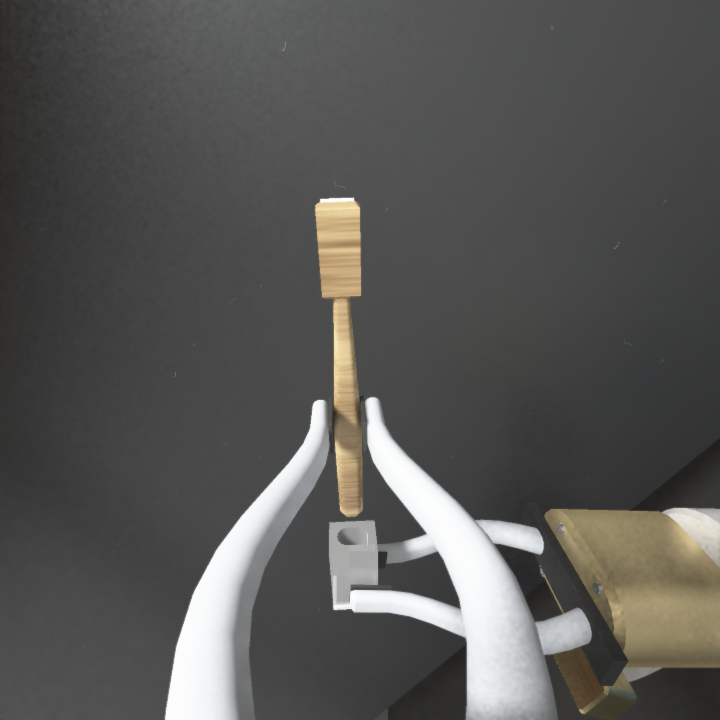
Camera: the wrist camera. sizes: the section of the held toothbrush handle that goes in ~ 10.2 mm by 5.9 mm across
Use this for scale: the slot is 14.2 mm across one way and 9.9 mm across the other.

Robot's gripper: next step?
Tilt the held toothbrush handle's back end 11° away from the camera, pivoting on its leading end. Move the held toothbrush handle 1.6 mm towards the camera. Then slide it straight in.
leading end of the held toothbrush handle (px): [351, 513]
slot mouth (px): [352, 536]
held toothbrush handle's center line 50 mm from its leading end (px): [348, 436]
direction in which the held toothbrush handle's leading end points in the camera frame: [0.03, 0.79, 0.61]
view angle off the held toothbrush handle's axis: 33°
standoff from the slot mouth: 12.6 mm
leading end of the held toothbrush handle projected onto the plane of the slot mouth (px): [352, 533]
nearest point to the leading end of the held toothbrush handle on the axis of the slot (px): [351, 515]
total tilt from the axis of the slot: 11°
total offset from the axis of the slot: 1.6 mm
